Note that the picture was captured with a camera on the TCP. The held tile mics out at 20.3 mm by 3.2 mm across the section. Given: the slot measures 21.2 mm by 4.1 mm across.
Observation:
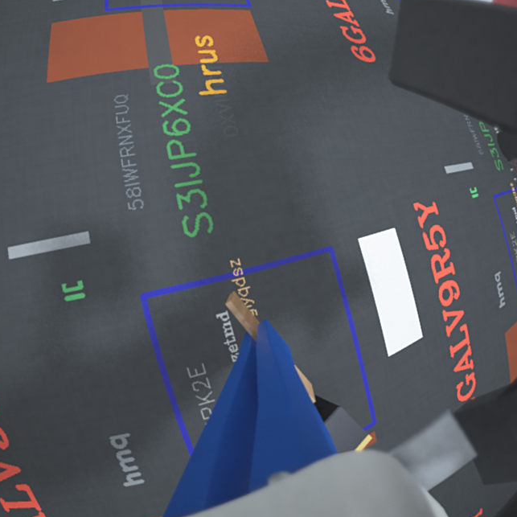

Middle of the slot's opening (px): (313, 406)
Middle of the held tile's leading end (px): (311, 394)
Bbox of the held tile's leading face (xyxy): [307, 384, 315, 404]
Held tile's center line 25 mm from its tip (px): (286, 365)
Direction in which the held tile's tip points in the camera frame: [0.60, 0.80, -0.01]
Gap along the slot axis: 12.0 mm
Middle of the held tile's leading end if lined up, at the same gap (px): (302, 394)
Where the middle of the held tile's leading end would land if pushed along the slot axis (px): (322, 405)
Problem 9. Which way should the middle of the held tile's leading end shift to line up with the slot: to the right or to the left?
Left
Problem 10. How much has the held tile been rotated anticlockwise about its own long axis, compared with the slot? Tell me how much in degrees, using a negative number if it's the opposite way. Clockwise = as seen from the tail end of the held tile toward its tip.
-25.6
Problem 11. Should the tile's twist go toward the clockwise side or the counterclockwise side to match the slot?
counterclockwise
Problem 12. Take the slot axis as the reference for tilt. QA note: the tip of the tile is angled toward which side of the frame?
Left
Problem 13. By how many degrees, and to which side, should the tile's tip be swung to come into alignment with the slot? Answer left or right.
2.0 degrees, right
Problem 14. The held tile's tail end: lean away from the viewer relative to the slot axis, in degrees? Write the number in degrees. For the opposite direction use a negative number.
0.3
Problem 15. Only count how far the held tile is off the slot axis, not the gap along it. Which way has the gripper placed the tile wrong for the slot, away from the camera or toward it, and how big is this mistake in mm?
Toward the camera, 7.4 mm.
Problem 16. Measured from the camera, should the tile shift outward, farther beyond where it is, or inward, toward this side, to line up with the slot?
Outward
